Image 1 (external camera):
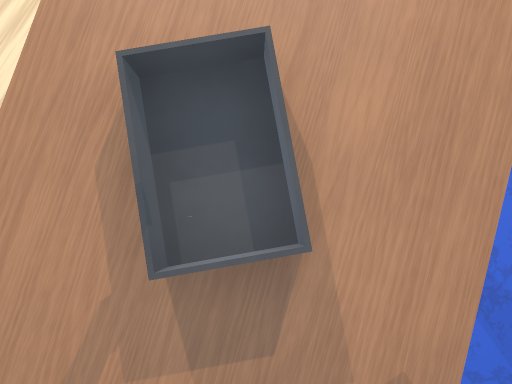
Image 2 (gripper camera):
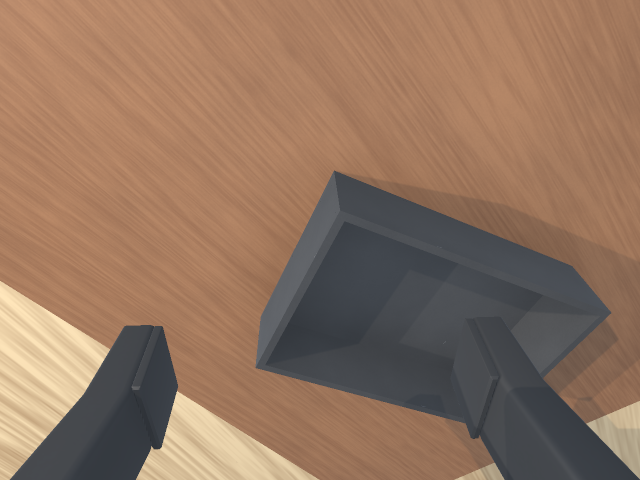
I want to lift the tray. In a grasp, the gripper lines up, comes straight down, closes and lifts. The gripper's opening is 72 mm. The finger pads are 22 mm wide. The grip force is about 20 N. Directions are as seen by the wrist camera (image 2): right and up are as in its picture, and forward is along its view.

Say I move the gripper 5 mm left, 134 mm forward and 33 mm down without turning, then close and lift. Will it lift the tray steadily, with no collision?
Yes.
